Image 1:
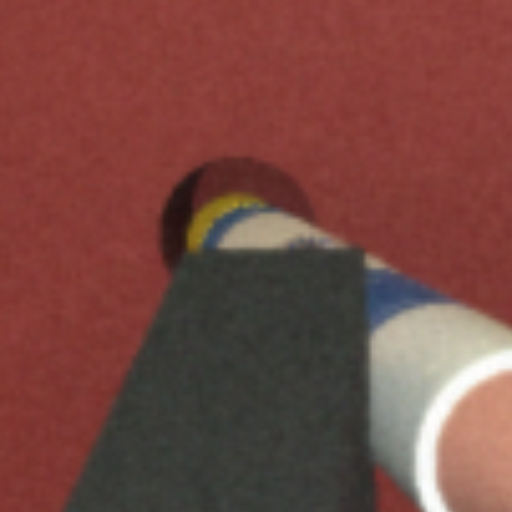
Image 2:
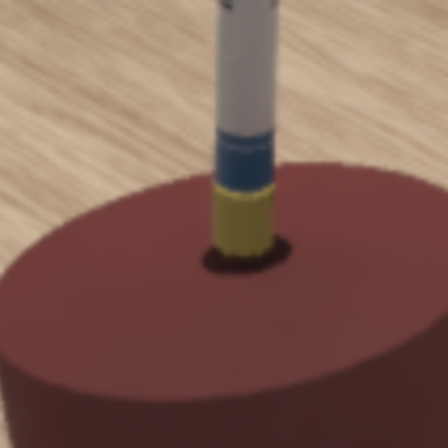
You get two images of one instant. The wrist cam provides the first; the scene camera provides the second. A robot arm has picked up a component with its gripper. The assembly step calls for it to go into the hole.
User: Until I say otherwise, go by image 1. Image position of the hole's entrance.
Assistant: [238, 235]
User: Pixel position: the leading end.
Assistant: [237, 245]
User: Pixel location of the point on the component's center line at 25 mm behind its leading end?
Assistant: [271, 271]
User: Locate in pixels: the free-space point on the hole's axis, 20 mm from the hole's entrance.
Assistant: [221, 254]
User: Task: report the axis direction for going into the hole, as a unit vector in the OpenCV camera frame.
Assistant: [-0.08, -0.09, 0.99]
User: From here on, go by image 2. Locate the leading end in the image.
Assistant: [242, 244]
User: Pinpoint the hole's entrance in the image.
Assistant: [246, 254]
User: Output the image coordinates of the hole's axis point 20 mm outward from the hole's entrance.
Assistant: [228, 149]
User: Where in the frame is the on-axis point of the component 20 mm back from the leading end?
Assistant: [244, 143]
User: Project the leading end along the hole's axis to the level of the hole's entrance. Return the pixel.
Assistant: [244, 256]
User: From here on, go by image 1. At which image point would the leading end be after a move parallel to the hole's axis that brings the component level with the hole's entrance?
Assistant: [239, 243]
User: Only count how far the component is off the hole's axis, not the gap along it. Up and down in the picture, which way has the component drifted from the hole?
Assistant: Down
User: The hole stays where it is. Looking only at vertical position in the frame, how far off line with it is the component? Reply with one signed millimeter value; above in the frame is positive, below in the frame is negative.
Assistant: -1 mm
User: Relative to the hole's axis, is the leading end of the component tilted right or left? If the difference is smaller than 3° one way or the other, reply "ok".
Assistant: Left
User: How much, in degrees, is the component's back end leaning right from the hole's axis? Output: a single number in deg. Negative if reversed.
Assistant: +12
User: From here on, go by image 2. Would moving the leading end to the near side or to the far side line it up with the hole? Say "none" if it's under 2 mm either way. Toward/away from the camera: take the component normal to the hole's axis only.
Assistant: none
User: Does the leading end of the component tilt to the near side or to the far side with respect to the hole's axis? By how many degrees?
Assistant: 6° to the far side
